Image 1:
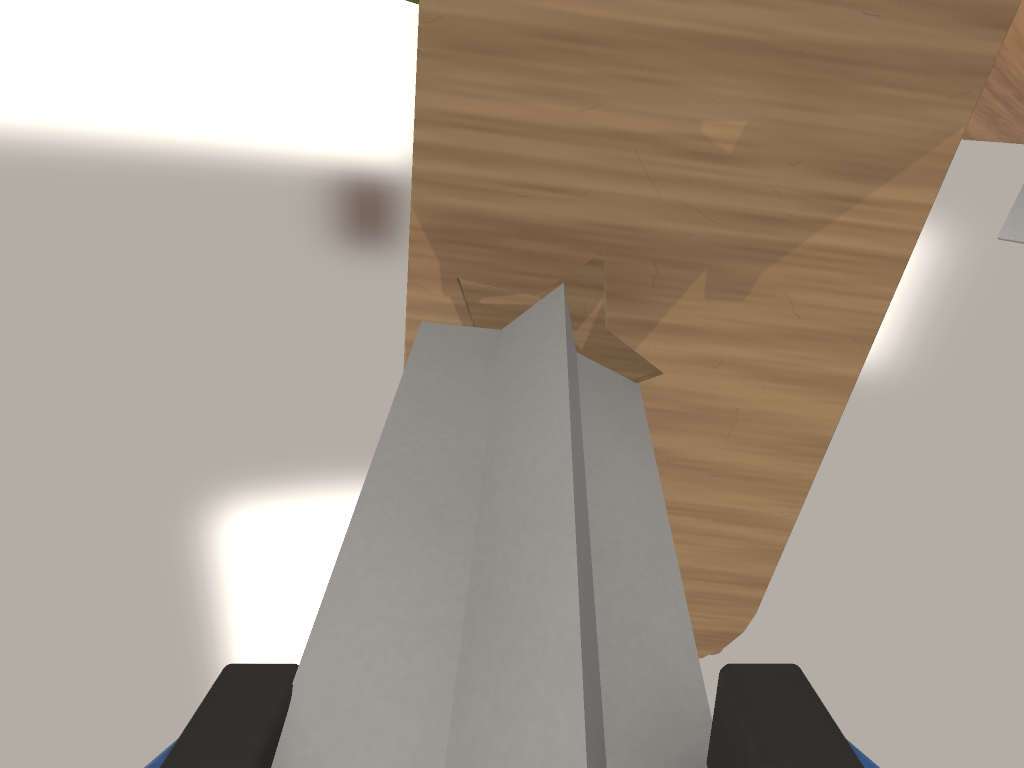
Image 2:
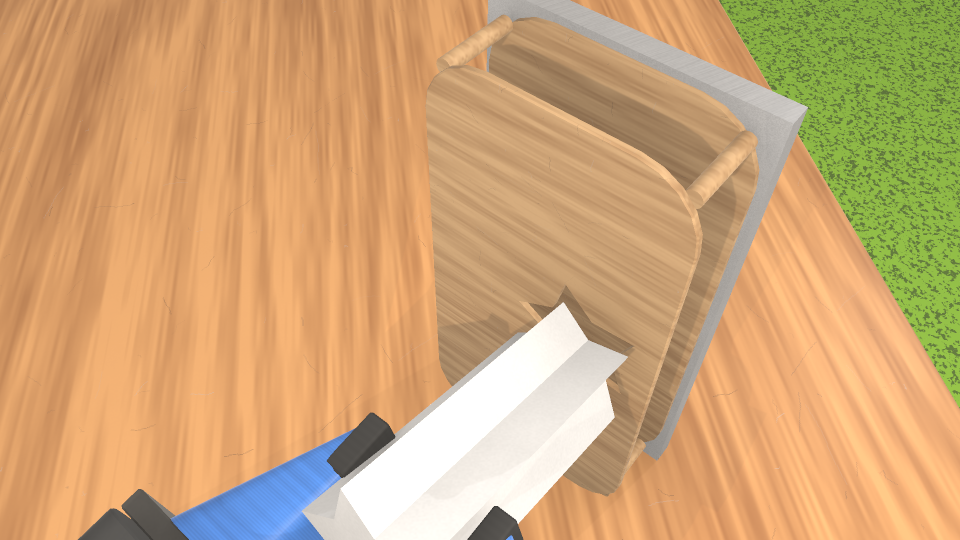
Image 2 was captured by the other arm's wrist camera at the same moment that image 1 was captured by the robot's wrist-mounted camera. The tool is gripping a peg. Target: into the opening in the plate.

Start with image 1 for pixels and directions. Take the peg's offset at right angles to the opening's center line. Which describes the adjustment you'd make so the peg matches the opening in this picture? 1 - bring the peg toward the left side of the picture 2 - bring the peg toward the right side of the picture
2
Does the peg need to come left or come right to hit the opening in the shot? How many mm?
Right, 4.5 mm
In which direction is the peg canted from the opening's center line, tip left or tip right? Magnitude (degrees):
right, 3°
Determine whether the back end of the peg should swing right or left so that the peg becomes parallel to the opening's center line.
right
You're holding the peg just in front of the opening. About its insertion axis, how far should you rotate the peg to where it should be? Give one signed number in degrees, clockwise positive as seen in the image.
+7°
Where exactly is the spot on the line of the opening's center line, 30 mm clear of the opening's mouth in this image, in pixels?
[556, 444]
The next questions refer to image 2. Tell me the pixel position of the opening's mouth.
[576, 338]
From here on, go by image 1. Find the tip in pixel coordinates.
[522, 381]
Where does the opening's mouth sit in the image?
[546, 359]
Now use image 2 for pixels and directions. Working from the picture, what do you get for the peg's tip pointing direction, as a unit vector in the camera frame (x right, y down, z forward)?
[0.61, -0.43, 0.67]
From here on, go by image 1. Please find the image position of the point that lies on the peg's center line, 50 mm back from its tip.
[501, 704]
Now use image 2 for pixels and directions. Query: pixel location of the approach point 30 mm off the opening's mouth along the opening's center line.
[514, 407]
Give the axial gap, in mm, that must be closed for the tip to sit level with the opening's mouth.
8.2 mm
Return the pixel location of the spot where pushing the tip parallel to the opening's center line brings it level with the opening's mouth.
[589, 343]
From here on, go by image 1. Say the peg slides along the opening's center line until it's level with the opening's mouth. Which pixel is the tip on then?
[522, 363]
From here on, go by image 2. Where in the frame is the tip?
[573, 362]
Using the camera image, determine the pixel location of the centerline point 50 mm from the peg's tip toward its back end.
[463, 466]
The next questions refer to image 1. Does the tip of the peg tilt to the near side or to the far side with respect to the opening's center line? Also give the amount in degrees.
near side, 13°
